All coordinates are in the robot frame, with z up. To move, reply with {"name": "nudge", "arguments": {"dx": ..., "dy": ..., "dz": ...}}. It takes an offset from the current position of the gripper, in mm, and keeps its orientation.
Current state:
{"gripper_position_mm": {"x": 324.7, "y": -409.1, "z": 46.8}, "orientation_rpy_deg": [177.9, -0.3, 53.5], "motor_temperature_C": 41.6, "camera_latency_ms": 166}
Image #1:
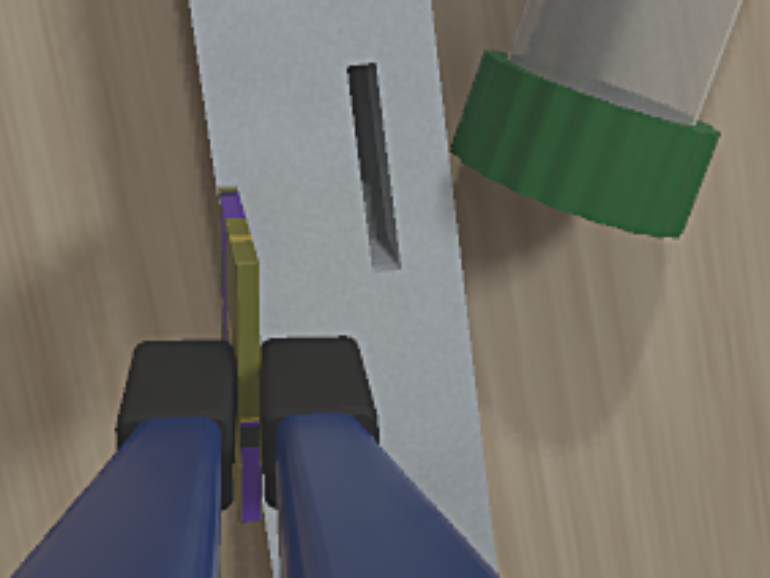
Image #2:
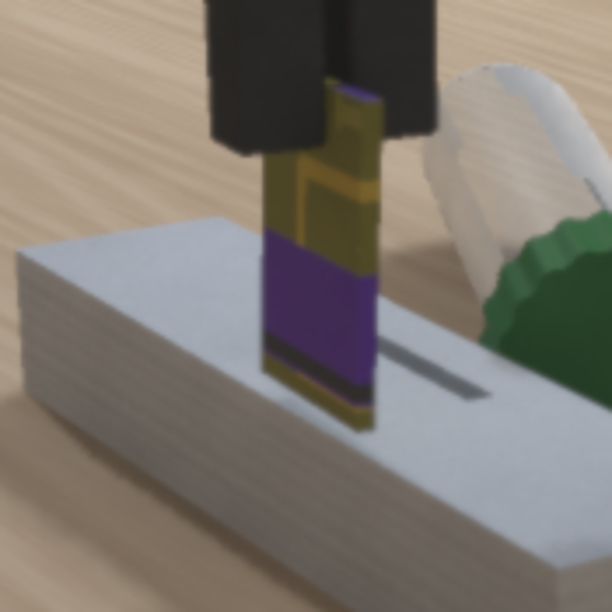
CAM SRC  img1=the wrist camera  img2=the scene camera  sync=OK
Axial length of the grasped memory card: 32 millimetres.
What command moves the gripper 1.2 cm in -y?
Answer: {"name": "nudge", "arguments": {"dx": 0.0, "dy": -12.0, "dz": 0.0}}
